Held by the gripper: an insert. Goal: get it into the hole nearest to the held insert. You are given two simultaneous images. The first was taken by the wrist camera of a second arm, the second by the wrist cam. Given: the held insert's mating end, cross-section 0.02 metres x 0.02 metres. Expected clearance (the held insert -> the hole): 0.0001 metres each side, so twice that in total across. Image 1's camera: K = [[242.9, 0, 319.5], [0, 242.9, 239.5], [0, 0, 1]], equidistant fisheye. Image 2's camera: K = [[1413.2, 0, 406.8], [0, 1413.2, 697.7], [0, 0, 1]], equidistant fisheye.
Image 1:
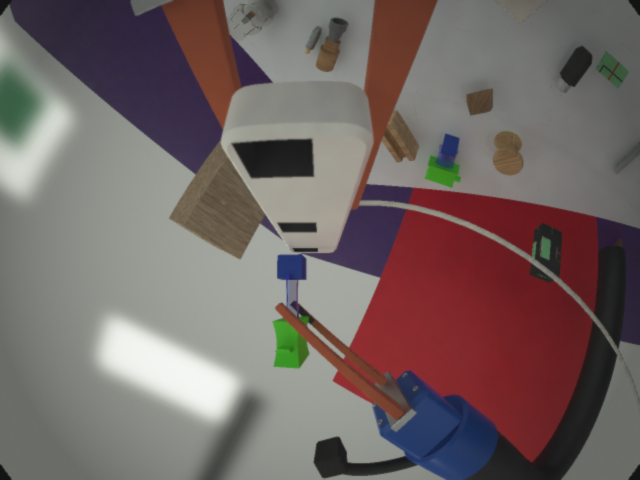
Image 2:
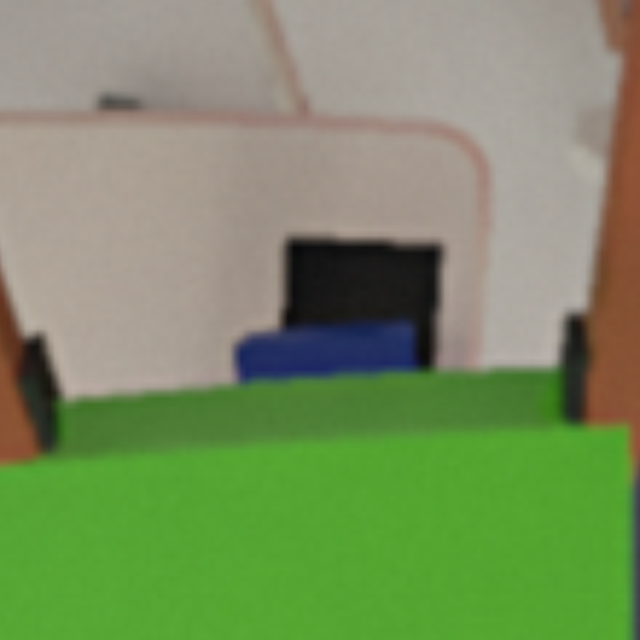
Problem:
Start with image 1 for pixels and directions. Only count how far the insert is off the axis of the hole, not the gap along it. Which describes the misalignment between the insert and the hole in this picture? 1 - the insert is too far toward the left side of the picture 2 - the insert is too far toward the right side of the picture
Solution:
1
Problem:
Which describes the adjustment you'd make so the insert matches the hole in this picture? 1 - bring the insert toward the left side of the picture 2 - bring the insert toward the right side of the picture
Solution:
2
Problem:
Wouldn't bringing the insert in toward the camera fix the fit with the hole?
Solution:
No
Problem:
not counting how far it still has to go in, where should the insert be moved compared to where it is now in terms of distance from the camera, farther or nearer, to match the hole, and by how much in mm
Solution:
farther, 1.6 mm
